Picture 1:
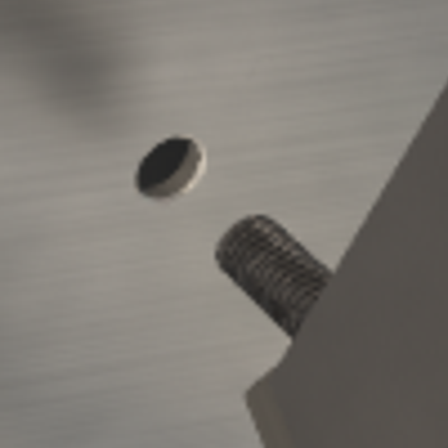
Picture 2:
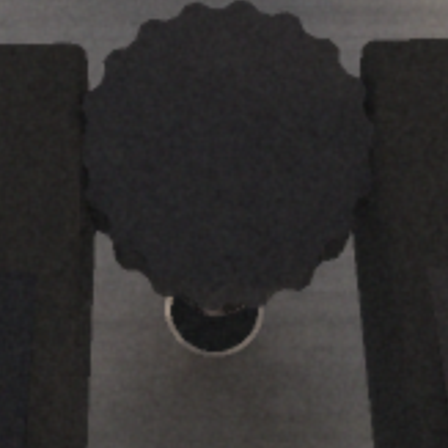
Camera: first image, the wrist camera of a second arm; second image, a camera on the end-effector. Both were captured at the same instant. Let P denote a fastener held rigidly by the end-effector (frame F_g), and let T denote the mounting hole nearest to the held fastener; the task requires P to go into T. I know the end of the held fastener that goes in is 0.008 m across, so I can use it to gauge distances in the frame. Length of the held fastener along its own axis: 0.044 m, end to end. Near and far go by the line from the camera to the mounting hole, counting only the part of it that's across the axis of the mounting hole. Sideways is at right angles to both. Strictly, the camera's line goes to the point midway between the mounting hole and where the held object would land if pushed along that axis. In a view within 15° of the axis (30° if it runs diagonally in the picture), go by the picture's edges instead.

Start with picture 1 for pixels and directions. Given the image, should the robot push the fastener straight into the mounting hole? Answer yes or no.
Yes. It's lined up and straight, so push it straight in.
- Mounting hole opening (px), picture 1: (170,170)
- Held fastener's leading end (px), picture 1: (245,243)
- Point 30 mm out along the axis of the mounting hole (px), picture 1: (314,307)
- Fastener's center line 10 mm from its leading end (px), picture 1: (295,290)
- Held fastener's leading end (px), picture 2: (216,271)
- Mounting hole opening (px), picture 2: (214,306)
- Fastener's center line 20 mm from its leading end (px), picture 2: (220,222)
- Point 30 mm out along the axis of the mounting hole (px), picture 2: (218,241)
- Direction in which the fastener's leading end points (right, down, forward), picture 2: [0.02, 0.31, 0.95]
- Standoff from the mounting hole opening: 16.5 mm
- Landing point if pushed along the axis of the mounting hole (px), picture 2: (214,304)
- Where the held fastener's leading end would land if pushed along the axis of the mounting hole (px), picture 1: (170,171)
